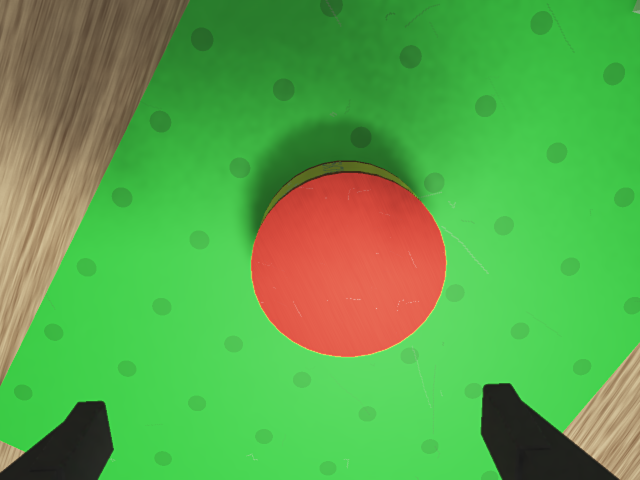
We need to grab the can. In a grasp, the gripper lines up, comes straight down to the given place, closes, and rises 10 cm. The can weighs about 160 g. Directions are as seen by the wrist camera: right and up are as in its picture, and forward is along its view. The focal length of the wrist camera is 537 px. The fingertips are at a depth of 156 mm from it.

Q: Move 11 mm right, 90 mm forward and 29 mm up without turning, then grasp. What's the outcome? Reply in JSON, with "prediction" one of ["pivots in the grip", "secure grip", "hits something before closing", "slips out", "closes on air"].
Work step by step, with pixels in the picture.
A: Open fingertips: (210, 293) and (446, 283)
Their height above the table: 26 mm
Way in: clear.
The fingers overlap it by 9 mm from their tips.
Width at the pads: 83 mm
Once gripped, the pads press on it about 5° from head-on.
Weight: about 160 g
Center of mass: (346, 256), 12 mm horizontally from the middle of where it's gripped
The pads can hold that.
Answer: {"prediction": "secure grip"}
